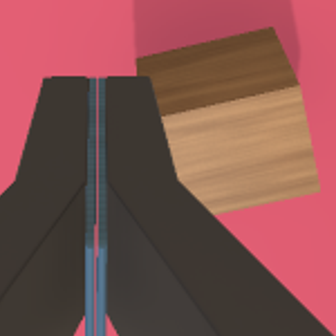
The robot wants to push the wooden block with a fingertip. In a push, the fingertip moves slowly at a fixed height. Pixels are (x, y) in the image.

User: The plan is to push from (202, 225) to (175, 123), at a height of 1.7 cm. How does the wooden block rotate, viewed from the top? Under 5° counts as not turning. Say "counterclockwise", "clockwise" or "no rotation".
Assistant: clockwise
